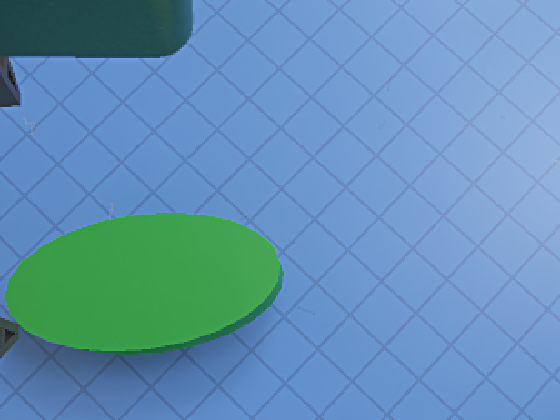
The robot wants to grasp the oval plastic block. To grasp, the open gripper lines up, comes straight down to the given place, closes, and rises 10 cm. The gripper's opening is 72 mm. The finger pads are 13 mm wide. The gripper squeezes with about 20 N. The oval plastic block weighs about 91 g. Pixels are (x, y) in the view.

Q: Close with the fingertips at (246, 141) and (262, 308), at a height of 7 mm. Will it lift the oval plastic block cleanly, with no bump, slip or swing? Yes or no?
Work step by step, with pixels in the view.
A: Way in: a finger hits the oval plastic block at (242, 305).
Answer: No
